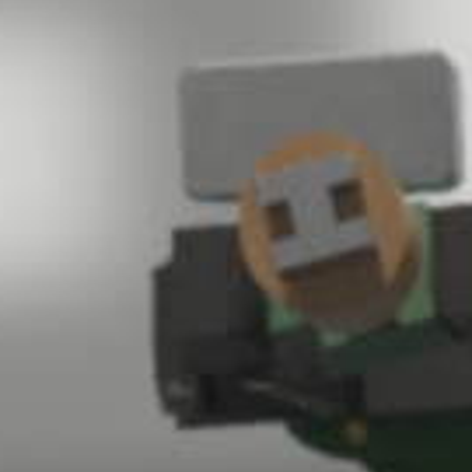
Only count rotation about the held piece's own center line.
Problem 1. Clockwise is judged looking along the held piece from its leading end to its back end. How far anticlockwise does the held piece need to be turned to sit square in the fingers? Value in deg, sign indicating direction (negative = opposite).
-12
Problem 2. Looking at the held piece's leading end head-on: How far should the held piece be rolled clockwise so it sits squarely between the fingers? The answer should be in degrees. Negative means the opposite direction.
12
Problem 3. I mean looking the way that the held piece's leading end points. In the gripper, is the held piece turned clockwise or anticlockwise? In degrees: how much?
12° clockwise
